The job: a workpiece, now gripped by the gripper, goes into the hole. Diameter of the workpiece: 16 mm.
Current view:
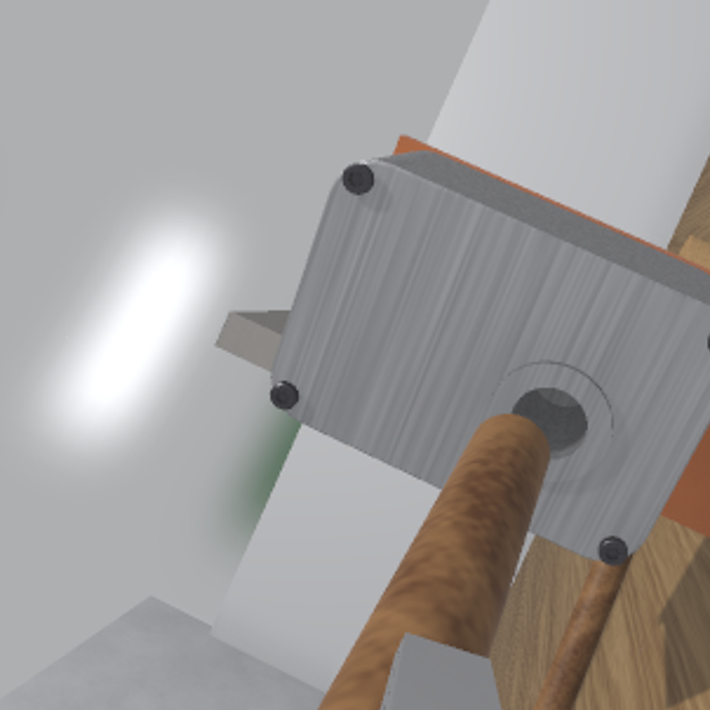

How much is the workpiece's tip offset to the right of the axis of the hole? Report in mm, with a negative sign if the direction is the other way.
-5.3
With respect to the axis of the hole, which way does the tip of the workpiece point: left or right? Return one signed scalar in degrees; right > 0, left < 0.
0
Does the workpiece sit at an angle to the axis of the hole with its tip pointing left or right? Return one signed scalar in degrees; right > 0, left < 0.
0
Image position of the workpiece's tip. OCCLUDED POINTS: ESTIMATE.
x=510, y=451
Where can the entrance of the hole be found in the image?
x=548, y=424
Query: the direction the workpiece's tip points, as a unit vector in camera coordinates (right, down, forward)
[0.19, -0.25, 0.95]
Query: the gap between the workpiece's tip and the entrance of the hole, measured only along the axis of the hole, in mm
15.9 mm
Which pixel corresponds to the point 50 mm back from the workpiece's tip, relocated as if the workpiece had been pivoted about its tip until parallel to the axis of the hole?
x=443, y=606
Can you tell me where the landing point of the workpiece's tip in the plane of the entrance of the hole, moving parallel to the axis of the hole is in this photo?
x=523, y=420
